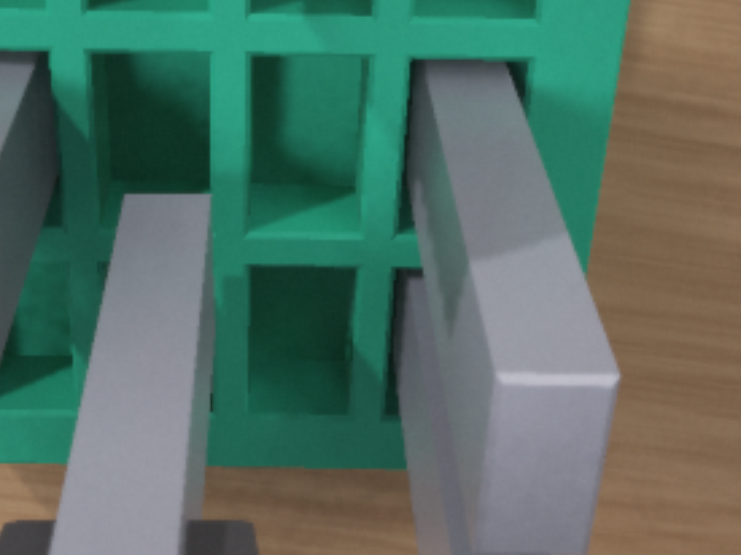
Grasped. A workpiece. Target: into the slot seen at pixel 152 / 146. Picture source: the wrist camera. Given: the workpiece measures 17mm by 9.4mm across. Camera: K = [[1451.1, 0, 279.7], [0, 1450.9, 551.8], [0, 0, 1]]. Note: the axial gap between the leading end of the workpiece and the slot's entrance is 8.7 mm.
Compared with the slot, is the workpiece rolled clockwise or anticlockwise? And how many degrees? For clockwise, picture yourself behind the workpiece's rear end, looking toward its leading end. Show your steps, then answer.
Across its leading end, its midline runs from [135, 263] to [208, 263]
Matched to the slot, that would run from [135, 262] to [208, 263]
So it's rolled about 1° anticlockwise
So: 1° anticlockwise

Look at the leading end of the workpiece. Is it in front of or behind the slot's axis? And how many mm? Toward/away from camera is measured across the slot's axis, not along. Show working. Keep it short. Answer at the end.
Leading end at [171, 263], slot at [152, 146]
Gap along the axis ≈ 8.7 mm
Pushed straight in, it lands at [176, 230]
Its miss has a component of 77.8 px away from the viewer
Scale that way ≈ 8.17 px/mm
Offset = 77.8 / 8.17 = 9.5 mm
So: 9.5 mm behind

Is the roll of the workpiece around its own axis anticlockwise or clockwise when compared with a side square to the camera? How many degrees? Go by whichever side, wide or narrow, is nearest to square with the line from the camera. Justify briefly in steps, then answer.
Across its leading end, its midline runs from [135, 263] to [208, 263]
Square to the camera, that would run from [135, 257] to [207, 268]
So it's rolled about 10° anticlockwise
So: 10° anticlockwise

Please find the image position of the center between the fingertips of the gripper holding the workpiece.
[132, 541]

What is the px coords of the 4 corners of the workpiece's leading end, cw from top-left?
[131, 196], [205, 196], [210, 325], [139, 325]

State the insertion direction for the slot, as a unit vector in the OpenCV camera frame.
[0.00, -0.60, 0.80]

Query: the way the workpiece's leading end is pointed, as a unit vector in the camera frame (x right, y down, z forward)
[0.00, -0.60, 0.80]

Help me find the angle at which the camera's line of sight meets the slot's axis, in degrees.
22

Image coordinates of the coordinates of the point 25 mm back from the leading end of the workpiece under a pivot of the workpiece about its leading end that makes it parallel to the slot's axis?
[156, 375]

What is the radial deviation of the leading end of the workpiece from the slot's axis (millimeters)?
10.4
